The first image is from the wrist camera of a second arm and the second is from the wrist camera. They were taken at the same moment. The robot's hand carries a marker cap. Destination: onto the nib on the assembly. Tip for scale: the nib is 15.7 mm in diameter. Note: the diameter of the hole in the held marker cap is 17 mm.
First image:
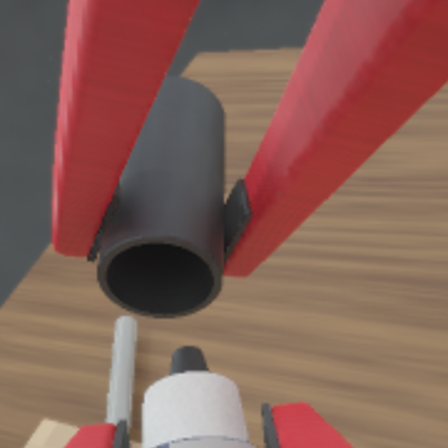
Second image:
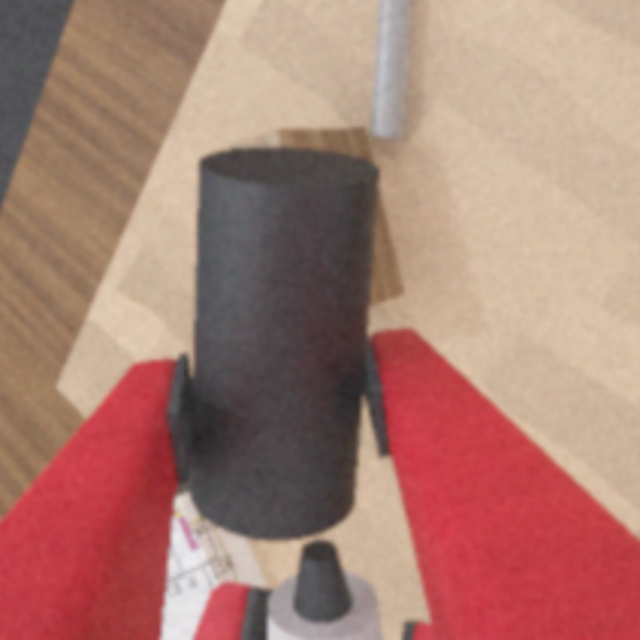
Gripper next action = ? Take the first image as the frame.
Swing the marker cap's rear end 7 deg to the left and 2 deg nearer to the camera, pivoting on its leading end. Move the marker cap 0.3 cm to the right and 0.5 cm further from the camera. Then slide it straight on.
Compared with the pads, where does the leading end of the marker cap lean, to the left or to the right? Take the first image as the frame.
left
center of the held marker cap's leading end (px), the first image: [159, 280]
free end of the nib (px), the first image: [187, 354]
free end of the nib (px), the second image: [318, 550]
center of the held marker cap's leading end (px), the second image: [272, 493]
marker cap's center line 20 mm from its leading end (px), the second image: [280, 337]
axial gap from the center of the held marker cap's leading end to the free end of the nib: 1.1 cm
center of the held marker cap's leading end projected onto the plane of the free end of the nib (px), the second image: [279, 571]
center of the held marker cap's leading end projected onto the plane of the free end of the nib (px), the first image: [163, 336]
